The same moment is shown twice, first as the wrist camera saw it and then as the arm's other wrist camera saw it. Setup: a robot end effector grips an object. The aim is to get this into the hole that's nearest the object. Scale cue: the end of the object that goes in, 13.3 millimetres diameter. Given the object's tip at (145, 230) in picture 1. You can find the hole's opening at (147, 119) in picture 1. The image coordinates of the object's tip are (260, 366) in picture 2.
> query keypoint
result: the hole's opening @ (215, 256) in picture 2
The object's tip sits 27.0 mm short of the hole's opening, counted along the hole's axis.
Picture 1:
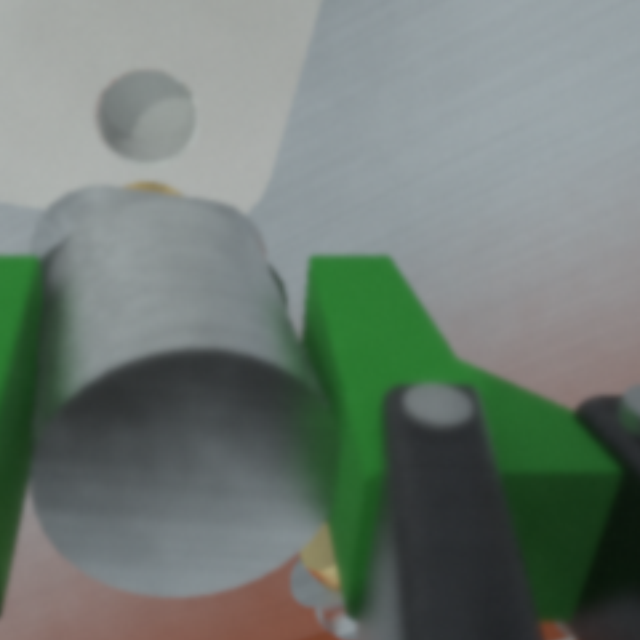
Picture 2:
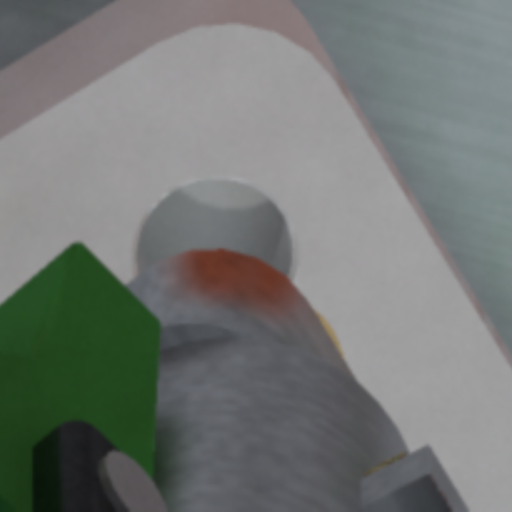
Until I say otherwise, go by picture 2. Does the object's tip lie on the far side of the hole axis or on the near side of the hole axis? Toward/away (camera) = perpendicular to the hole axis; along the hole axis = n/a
near side

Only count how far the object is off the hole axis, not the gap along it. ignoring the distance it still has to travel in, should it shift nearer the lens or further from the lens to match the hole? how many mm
further from the lens, 1.4 mm

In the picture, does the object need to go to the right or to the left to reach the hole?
It needs to go to the left.

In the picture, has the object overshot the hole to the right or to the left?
It has overshot to the right.
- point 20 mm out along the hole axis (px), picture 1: (143, 187)
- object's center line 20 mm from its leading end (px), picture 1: (158, 306)
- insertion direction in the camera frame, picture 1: [0.00, -0.62, 0.79]
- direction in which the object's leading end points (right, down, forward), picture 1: [-0.10, -0.50, 0.86]
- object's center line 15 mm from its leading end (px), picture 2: (245, 464)
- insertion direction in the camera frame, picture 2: [-0.10, -0.16, 0.98]
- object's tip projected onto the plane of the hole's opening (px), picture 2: (230, 238)
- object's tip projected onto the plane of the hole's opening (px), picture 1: (149, 133)
